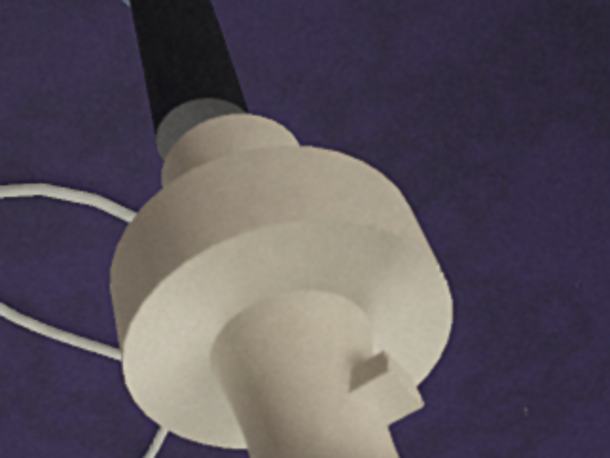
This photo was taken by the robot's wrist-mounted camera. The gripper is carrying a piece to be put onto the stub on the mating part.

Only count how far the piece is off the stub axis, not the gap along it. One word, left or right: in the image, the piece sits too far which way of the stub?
right
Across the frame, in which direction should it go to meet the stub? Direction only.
left
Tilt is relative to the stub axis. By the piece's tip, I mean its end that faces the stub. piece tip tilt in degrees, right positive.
-3
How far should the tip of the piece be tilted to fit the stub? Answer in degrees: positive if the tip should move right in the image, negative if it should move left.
+3°
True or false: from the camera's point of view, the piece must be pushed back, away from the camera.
True
